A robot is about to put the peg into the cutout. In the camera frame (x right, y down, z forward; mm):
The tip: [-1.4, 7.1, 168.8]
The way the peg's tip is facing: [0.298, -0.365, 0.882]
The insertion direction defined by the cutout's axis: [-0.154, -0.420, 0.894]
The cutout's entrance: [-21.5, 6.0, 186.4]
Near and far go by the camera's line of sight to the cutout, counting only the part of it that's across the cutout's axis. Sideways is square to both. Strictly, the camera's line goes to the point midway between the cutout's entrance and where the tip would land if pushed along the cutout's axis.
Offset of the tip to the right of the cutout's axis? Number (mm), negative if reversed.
+18.2
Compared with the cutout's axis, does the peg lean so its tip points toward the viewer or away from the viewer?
away
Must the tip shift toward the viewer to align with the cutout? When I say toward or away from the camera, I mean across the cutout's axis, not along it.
no
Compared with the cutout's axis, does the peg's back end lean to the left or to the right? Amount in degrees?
left, 25 deg
